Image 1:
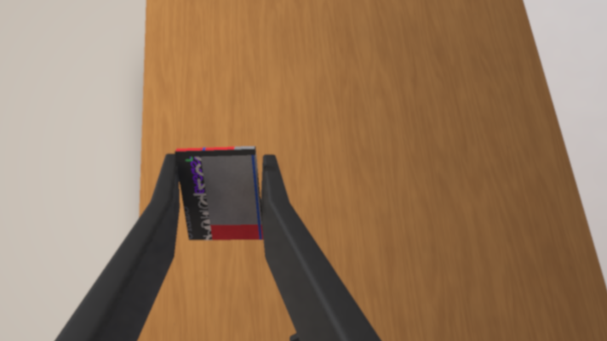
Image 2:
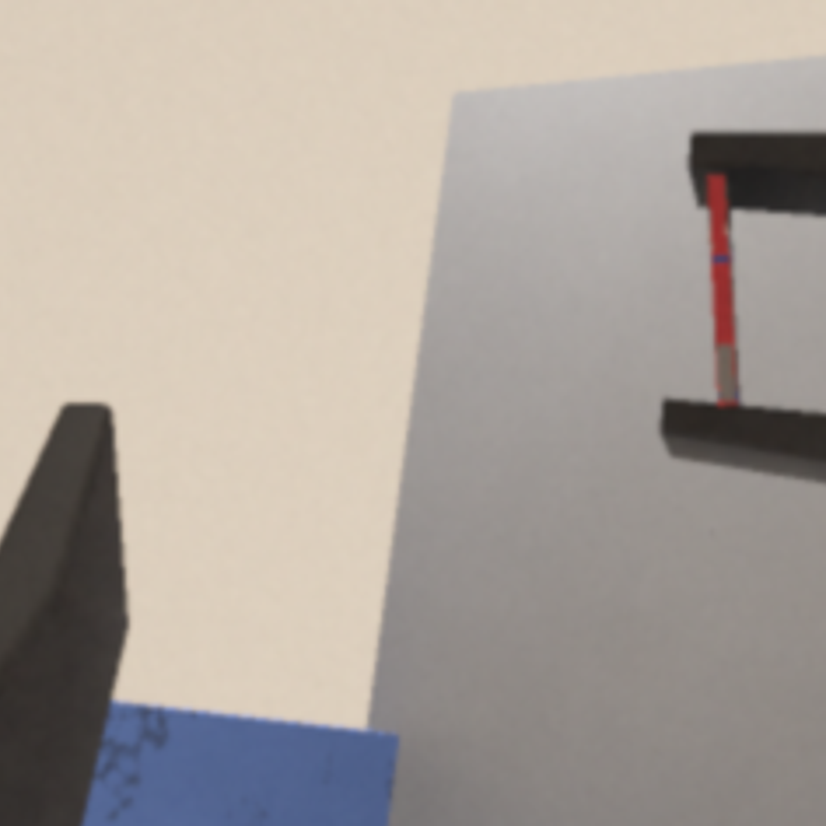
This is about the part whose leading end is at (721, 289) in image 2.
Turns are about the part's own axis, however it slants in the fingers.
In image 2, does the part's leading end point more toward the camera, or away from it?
Toward
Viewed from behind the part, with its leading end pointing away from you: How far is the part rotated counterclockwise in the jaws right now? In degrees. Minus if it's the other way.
-9
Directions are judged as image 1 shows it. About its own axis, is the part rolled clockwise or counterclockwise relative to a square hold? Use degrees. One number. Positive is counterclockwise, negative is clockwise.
-9
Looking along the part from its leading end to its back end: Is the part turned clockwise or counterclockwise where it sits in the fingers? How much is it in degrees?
Counterclockwise, 9°
